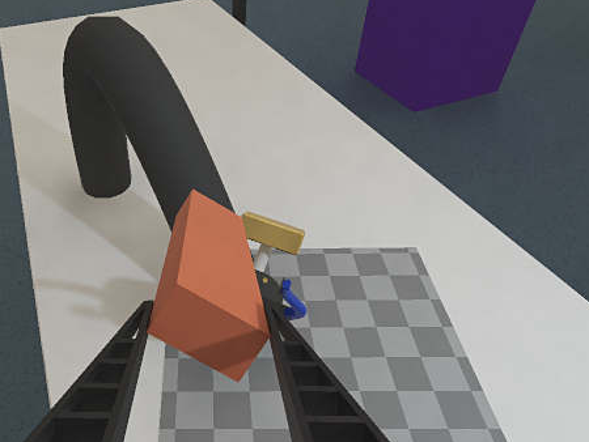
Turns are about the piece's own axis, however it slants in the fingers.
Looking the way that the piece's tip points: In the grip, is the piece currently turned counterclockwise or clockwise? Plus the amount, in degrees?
30 degrees clockwise
